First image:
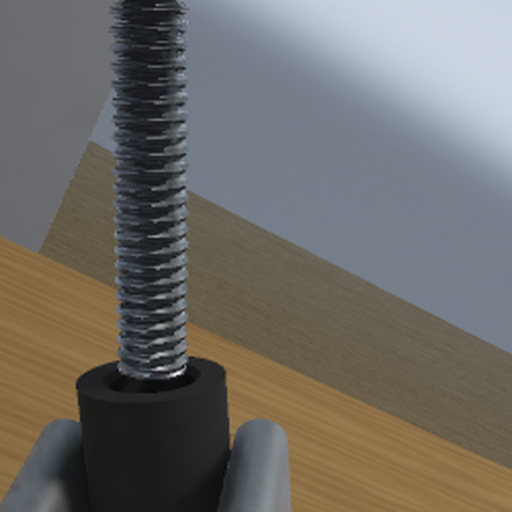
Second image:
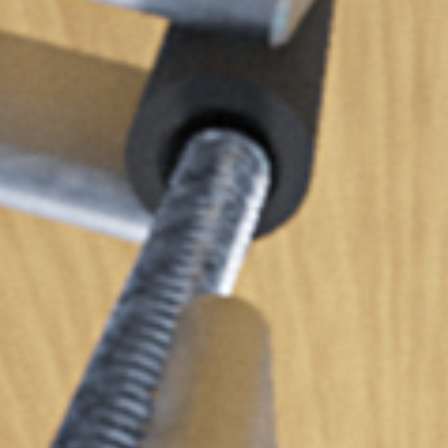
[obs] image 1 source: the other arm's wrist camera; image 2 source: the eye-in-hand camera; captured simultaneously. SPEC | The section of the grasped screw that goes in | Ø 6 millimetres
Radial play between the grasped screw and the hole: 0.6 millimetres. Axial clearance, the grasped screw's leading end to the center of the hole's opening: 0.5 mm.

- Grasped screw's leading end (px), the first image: (152, 369)
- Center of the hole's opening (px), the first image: (151, 377)
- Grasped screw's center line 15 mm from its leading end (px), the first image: (151, 197)
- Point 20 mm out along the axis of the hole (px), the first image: (129, 136)
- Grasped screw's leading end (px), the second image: (226, 167)
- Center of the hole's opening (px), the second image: (219, 162)
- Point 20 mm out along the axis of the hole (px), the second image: (183, 313)
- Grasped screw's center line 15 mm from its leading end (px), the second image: (174, 293)
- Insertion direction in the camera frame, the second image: [0.00, -0.49, 0.87]
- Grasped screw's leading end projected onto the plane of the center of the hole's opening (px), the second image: (227, 164)
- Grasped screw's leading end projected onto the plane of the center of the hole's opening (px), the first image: (153, 375)
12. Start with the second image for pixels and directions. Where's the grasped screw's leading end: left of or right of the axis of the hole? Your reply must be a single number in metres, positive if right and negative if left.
0.0005
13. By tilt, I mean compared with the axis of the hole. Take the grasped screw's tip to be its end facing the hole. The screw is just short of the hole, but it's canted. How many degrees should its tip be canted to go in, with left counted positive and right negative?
+5°
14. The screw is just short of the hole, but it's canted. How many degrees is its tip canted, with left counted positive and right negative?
-5°
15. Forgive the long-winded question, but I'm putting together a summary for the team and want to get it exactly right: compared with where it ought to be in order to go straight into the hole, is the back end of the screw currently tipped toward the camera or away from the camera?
Away
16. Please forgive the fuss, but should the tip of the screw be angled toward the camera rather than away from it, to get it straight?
No
